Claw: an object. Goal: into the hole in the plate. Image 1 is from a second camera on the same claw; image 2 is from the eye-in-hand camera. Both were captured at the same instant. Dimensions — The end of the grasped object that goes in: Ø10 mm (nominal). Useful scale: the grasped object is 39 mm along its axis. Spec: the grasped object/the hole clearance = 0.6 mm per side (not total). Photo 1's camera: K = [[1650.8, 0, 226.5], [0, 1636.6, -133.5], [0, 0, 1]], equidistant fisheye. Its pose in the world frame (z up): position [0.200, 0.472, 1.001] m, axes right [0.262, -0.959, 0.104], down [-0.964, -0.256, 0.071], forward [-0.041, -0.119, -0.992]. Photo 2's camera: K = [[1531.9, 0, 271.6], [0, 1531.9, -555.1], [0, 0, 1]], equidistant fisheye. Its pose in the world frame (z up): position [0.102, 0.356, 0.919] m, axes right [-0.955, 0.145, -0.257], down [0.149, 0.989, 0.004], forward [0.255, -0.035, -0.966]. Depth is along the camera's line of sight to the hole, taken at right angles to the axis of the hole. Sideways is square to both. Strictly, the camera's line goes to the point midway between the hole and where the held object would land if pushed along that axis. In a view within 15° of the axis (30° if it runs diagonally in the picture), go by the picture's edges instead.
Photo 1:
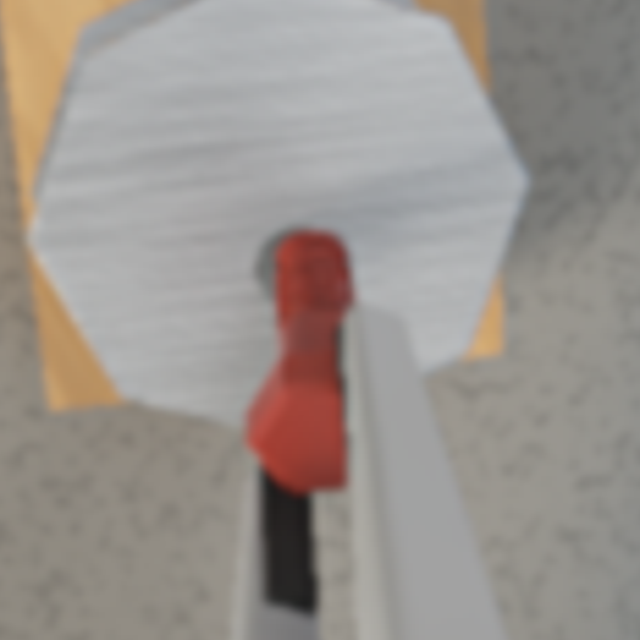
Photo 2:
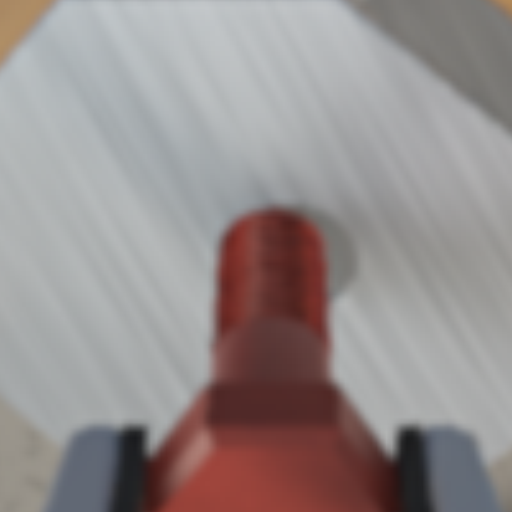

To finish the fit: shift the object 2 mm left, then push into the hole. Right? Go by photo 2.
Not yet. That move goes the wrong way. Tilt the object's rear end 14° left and 6° away from the camera, pivoting on its tip. Move the object 2 mm right. Then slide it straight in.

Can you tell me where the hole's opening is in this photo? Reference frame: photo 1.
[297, 267]

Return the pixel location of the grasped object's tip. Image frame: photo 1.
[312, 259]

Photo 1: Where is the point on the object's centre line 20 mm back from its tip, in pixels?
[320, 346]

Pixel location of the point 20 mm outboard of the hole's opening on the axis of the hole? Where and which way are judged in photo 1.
[322, 318]

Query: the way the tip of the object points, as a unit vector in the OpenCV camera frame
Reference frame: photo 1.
[0.00, -0.31, 0.95]

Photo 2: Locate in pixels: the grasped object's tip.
[271, 251]

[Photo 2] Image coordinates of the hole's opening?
[297, 256]

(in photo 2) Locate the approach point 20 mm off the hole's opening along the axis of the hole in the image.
[236, 373]

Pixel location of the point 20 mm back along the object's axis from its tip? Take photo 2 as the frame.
[271, 372]

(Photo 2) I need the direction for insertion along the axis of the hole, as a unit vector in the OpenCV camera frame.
[0.26, 0.00, 0.97]

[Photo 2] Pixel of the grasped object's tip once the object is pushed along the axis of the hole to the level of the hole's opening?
[275, 244]

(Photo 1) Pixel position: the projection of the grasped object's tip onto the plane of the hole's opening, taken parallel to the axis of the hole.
[310, 256]
